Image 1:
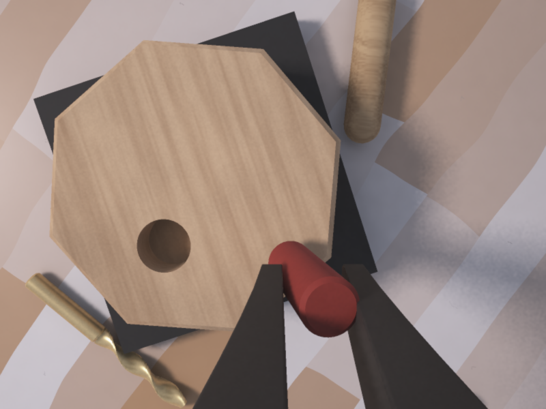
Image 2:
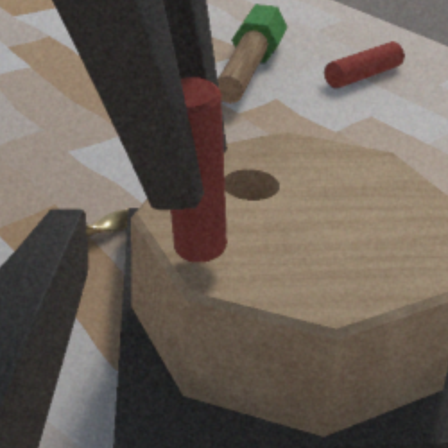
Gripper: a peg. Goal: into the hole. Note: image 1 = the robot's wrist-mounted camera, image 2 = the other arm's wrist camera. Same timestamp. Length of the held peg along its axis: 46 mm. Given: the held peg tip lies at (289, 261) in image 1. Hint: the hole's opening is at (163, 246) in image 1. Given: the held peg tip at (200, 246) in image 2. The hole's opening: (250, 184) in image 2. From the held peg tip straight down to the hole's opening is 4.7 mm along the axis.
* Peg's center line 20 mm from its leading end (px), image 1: (304, 278)
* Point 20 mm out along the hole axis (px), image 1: (147, 257)
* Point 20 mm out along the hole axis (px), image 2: (254, 122)
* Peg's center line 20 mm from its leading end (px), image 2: (196, 183)
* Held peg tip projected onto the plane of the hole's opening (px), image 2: (200, 261)
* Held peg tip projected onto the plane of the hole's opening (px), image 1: (289, 259)
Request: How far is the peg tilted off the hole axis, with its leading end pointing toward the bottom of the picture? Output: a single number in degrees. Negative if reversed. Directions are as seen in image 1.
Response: -2.0
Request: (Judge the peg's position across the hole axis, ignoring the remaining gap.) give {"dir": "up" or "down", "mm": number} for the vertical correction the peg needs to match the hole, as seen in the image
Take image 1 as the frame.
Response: {"dir": "up", "mm": 4}
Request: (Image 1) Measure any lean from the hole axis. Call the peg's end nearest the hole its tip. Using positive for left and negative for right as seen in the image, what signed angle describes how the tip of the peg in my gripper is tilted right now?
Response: 8.9°
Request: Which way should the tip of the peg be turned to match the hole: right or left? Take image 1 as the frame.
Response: Right
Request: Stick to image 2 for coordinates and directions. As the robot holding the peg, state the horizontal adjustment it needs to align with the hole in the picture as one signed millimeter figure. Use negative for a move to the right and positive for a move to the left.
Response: -12 mm
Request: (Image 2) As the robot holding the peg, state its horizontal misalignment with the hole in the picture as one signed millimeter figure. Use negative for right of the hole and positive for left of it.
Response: +12 mm
